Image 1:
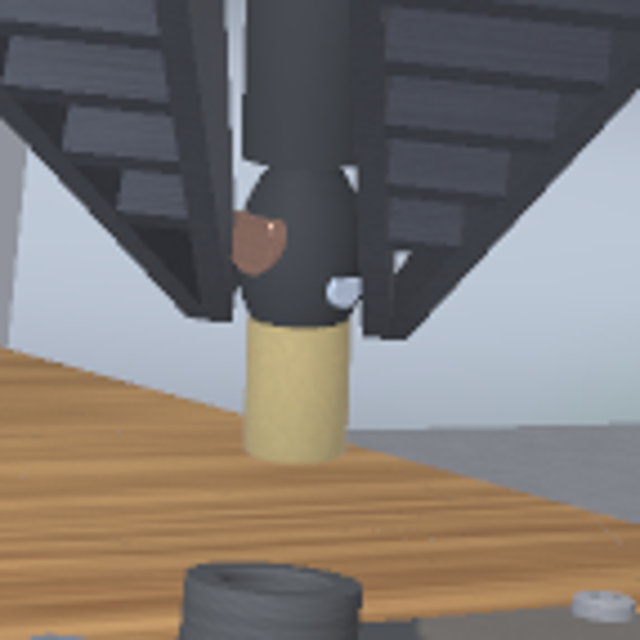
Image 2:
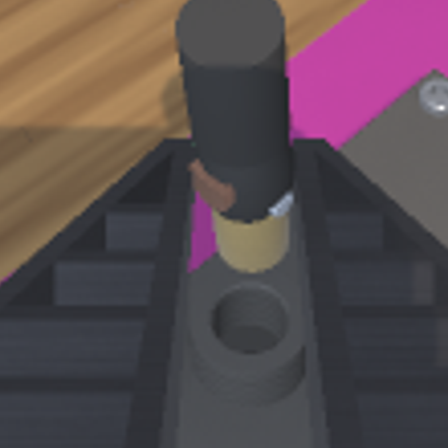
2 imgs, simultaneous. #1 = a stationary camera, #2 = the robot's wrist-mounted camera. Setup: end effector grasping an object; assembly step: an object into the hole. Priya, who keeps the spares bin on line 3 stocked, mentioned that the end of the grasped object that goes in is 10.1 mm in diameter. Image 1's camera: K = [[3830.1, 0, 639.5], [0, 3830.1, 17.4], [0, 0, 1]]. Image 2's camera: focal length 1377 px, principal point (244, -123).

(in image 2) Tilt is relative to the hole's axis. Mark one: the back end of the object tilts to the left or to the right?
left
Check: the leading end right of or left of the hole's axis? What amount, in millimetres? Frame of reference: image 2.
right, 0.3 mm
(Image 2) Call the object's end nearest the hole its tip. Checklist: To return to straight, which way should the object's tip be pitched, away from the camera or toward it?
The tip should be pitched 7° toward the camera.
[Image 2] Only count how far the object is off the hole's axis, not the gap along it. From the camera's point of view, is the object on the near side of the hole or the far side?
The far side.
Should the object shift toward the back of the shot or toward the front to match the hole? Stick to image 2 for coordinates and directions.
Toward the front
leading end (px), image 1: (295, 450)
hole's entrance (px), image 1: (274, 579)
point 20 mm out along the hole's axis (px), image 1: (295, 373)
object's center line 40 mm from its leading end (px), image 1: (309, 46)
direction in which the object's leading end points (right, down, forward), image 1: [-0.05, 0.99, 0.16]
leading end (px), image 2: (253, 239)
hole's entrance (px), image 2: (250, 317)
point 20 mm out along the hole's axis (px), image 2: (250, 231)
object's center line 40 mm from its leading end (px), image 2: (235, 73)
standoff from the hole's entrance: 12.0 mm
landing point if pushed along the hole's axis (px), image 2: (252, 289)
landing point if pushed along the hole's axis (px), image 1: (282, 571)
